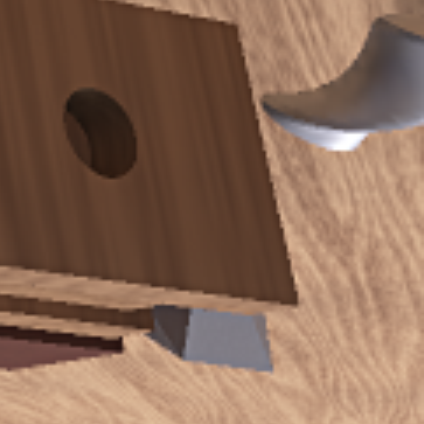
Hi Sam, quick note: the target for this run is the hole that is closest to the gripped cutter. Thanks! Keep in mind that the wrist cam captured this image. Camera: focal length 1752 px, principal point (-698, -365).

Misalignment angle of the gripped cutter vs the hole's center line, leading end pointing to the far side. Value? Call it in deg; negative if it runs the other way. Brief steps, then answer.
If it were straight, the gripped cutter would be seen about 51° from end-on
It's seen about 32° from end-on
Its rear end leans 51 - 32 = 19° to the near side, so its leading end points to the far side
Final answer: +19

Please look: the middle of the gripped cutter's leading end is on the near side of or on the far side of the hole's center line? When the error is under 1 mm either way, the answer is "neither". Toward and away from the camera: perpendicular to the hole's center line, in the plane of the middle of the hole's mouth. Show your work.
Leading end at (309, 121), hole at (100, 132)
Gap along the axis ≈ 28.1 mm
Pushed straight in, it lands at (95, 179)
Its miss has a component of 23.7 px to the near side
Scale that way ≈ 6.72 px/mm
Offset = 23.7 / 6.72 = 3.5 mm
Final answer: Near side

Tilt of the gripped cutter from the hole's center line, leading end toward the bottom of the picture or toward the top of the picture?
Down
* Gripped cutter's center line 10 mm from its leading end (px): (364, 91)
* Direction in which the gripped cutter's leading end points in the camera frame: [0.00, 0.51, 0.86]
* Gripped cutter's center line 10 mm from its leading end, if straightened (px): (400, 96)
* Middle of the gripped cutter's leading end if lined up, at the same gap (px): (311, 68)
